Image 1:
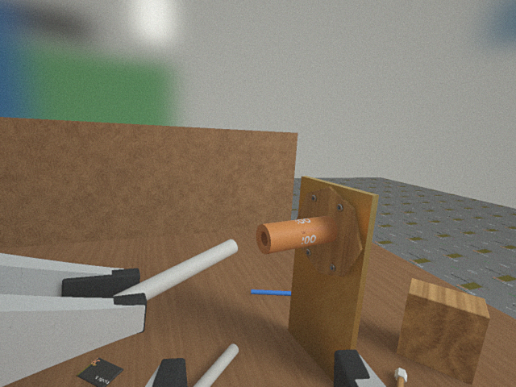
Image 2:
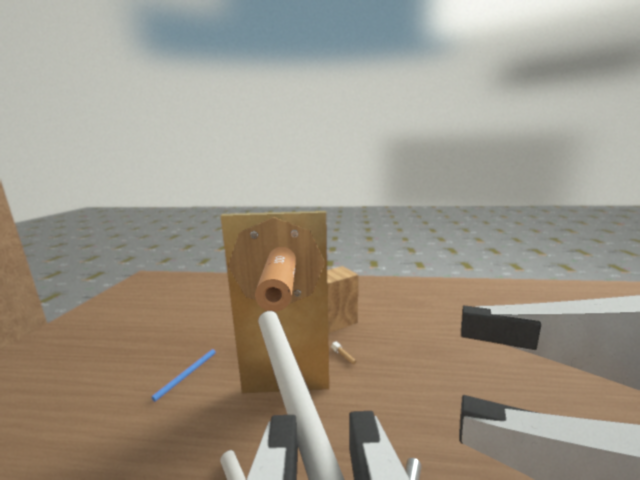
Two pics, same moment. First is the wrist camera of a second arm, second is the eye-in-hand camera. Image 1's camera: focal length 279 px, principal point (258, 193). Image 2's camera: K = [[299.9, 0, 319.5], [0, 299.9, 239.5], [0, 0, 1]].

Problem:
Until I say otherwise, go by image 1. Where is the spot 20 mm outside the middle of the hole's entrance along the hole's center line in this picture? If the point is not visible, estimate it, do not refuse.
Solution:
(232, 244)
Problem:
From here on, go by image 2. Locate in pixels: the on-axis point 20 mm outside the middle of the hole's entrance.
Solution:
(268, 317)
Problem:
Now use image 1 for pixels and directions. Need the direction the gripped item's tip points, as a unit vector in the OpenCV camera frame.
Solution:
[0.67, -0.25, 0.70]
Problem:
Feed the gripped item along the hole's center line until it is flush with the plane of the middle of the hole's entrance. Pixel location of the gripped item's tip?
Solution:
(262, 241)
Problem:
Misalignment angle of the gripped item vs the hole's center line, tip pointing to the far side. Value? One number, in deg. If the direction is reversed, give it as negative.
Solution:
15
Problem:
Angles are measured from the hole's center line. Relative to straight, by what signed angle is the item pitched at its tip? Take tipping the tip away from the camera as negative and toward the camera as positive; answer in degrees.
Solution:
-15°
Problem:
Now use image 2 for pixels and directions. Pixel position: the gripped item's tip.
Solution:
(267, 319)
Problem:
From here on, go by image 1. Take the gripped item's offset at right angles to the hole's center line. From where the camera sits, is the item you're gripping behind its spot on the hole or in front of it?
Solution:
Behind
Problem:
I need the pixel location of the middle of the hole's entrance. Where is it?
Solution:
(263, 239)
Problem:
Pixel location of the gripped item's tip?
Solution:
(232, 246)
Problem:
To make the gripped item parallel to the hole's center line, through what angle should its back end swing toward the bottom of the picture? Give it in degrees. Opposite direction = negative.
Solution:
-15
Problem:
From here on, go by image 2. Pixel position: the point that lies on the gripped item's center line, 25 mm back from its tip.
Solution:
(283, 360)
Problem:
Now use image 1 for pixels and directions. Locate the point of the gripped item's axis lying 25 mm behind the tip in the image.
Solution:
(196, 264)
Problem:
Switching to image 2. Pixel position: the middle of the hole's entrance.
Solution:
(273, 295)
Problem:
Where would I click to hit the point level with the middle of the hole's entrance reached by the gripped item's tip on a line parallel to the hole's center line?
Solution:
(273, 298)
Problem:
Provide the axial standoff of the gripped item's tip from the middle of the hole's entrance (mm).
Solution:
19.5
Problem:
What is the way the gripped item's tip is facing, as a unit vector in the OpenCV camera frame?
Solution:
[-0.37, -0.37, 0.85]
